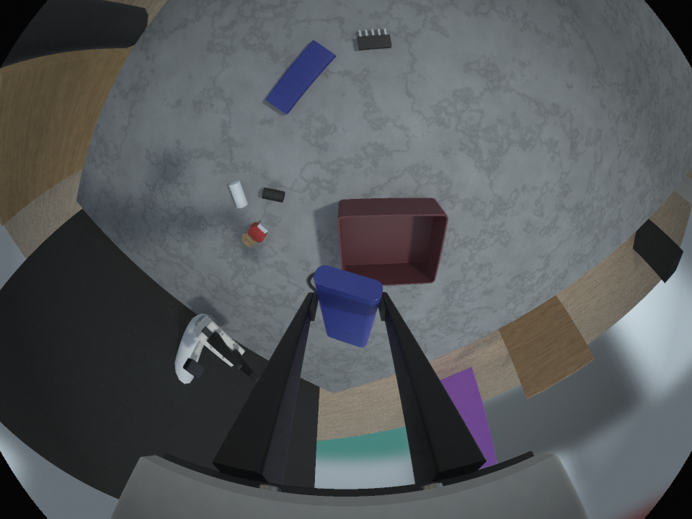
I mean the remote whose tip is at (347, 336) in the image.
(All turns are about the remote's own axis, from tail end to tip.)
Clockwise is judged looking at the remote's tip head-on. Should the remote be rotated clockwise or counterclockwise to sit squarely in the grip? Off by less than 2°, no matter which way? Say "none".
clockwise

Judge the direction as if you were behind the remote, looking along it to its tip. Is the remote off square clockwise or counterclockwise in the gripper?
clockwise

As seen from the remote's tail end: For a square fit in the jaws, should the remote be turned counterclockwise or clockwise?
counterclockwise

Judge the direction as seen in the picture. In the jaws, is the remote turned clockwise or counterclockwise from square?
clockwise
